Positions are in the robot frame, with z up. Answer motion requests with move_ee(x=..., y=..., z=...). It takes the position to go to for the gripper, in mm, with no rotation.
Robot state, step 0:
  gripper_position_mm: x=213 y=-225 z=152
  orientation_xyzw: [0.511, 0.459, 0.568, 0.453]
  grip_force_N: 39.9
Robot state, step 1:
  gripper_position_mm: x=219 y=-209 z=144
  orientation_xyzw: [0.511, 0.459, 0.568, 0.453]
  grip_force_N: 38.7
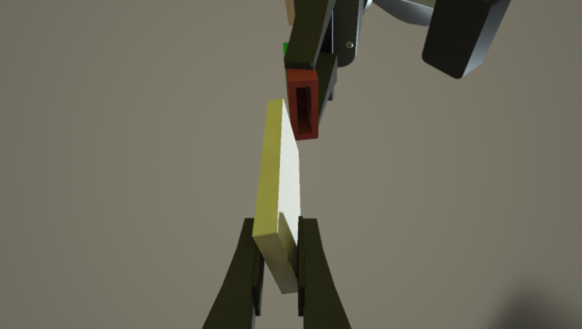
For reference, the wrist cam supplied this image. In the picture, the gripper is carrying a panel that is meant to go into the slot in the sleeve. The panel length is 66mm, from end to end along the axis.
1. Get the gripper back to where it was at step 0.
move_ee(x=213, y=-225, z=152)
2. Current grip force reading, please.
38.7 N
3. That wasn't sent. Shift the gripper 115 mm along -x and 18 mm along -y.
move_ee(x=104, y=-227, z=144)
